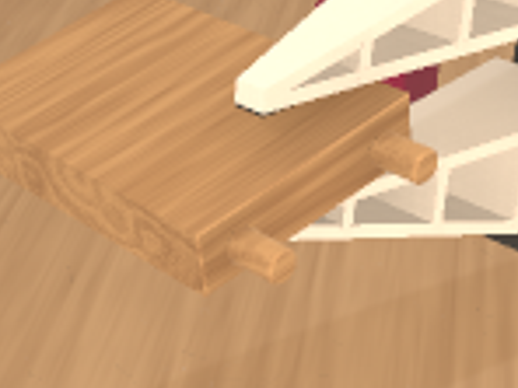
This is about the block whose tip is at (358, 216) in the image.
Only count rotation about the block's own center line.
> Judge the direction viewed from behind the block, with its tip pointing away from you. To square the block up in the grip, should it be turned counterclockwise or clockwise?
Counterclockwise

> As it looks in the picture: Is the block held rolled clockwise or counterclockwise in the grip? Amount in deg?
13.2° counterclockwise

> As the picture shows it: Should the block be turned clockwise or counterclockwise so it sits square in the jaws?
Clockwise

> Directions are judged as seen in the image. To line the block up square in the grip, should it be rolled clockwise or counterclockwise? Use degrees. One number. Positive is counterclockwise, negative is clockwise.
-13.2
